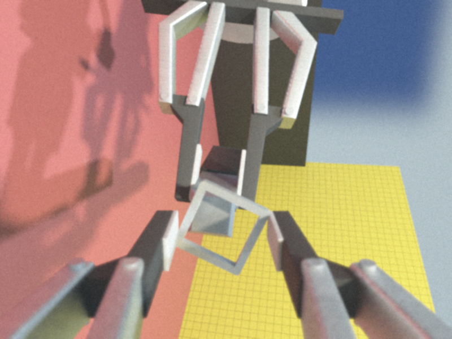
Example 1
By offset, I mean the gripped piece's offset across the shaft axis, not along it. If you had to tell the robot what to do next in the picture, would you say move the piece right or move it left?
I'd say move it left.

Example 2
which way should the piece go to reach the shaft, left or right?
left

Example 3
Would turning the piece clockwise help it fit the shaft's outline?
No.

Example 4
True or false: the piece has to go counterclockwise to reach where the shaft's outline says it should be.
True.

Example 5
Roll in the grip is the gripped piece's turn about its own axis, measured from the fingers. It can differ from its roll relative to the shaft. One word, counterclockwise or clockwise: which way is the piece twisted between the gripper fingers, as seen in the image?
clockwise

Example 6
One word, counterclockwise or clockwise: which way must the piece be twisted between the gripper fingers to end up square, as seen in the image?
counterclockwise
